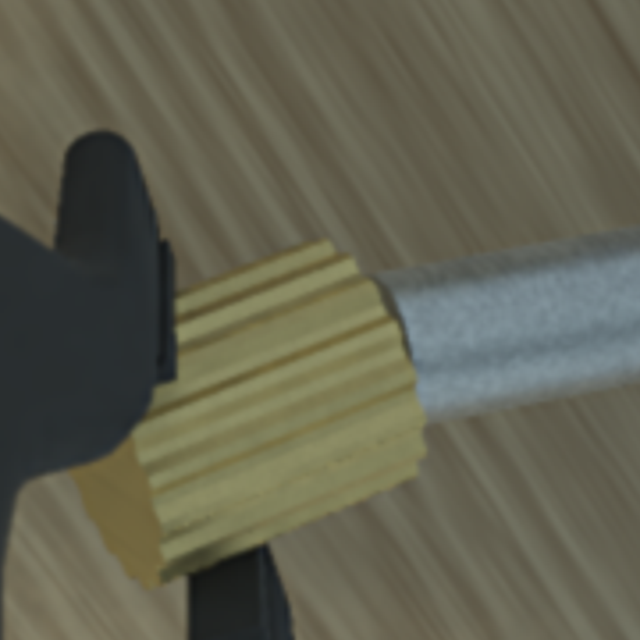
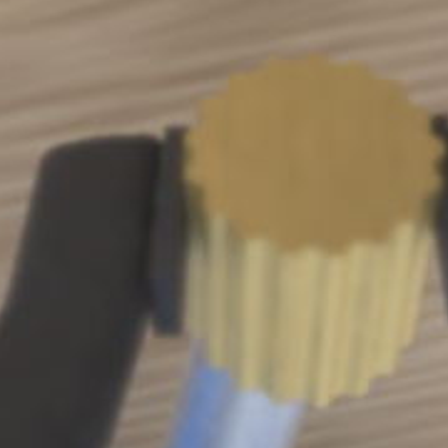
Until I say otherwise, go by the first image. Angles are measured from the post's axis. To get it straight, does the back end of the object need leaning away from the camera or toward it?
Away from the camera
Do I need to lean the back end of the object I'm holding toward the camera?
No.
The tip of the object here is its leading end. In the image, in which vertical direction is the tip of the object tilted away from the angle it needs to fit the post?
Up
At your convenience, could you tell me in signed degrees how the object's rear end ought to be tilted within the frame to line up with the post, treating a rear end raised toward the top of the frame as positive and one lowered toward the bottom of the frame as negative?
+10°
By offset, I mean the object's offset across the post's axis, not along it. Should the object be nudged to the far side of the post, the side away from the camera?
Yes
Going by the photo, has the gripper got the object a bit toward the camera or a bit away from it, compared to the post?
A bit toward the camera, 3.7 mm.
